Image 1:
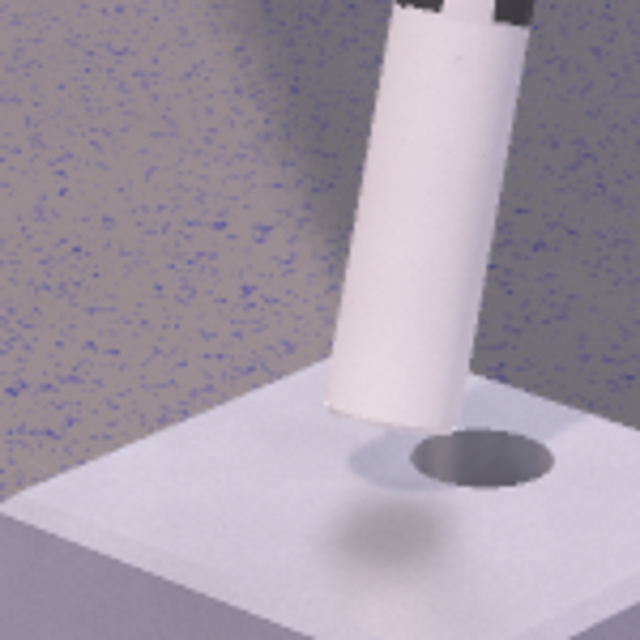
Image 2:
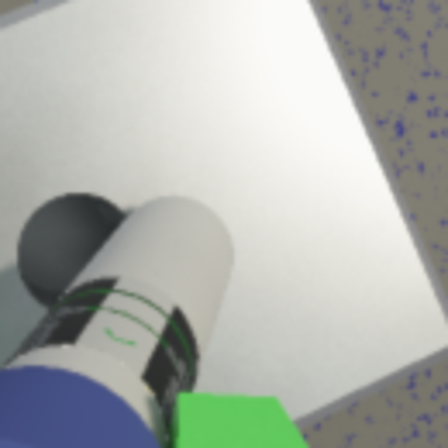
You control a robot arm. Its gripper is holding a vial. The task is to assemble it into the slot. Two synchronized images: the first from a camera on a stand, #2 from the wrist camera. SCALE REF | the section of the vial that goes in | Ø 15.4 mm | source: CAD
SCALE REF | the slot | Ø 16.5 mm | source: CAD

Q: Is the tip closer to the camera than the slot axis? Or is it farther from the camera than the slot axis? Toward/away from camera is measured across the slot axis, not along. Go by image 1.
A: closer
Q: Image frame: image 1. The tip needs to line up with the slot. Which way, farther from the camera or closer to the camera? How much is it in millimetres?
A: 5.8 mm farther
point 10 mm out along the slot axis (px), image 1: (483, 377)
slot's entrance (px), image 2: (78, 254)
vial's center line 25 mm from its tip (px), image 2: (148, 300)
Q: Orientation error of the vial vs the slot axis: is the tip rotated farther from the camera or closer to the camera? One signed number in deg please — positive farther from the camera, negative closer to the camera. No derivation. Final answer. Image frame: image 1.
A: -15
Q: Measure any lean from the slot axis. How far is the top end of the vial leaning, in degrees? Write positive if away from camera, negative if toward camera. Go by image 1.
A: +15°
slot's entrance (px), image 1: (482, 458)
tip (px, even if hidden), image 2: (175, 253)
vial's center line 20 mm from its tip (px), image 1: (420, 247)
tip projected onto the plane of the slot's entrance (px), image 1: (388, 477)
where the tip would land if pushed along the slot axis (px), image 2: (168, 250)
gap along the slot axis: 6.8 mm
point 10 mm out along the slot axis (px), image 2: (84, 258)
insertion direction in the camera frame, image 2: [-0.14, 0.09, 0.99]
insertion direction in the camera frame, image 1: [0.00, 0.94, 0.34]
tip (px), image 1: (389, 421)
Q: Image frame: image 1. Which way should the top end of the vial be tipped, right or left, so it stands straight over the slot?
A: It should be tipped left.
